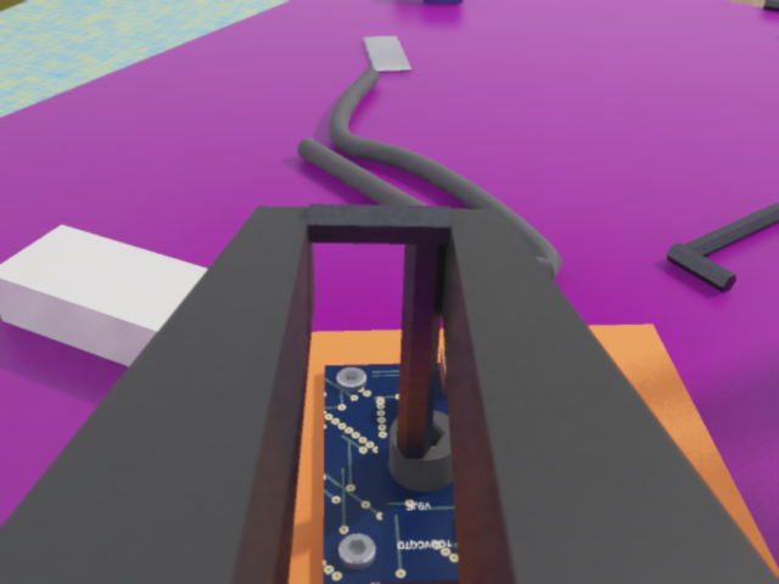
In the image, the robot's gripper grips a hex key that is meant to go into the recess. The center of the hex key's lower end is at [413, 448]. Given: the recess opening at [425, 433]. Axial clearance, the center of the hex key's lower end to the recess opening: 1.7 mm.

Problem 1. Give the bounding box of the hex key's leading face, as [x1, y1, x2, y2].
[397, 437, 429, 460]
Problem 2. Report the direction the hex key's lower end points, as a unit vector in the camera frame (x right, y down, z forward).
[-0.02, 0.78, 0.62]
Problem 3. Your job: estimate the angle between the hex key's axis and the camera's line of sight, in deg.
41.0 degrees
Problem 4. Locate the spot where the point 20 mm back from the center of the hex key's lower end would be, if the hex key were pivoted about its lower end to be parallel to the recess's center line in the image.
[418, 358]
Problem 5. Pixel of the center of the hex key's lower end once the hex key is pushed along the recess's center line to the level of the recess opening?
[413, 455]
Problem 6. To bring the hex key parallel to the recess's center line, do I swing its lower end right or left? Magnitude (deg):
right, 0.3 degrees
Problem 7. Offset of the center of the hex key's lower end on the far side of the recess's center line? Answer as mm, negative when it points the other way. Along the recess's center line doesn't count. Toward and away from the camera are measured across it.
-5.3
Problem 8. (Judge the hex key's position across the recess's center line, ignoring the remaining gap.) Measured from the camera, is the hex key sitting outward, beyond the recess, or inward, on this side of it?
Inward
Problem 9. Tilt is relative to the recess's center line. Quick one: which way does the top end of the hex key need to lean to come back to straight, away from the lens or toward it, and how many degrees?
Away from the lens, 2.3°
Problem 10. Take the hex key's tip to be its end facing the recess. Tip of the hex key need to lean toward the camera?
Yes
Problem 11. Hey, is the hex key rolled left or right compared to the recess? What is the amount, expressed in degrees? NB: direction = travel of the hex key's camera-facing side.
left, 3.2 degrees
